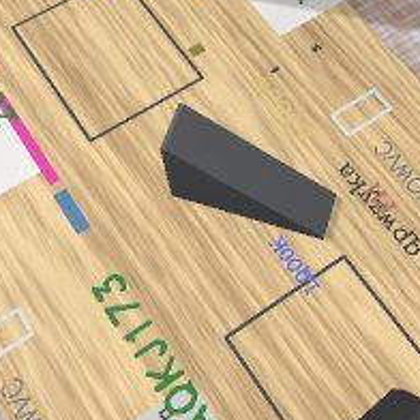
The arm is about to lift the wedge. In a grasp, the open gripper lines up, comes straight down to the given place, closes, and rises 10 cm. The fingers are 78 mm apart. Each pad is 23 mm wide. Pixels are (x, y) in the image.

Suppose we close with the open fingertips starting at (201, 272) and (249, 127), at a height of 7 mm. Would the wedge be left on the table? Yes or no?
No
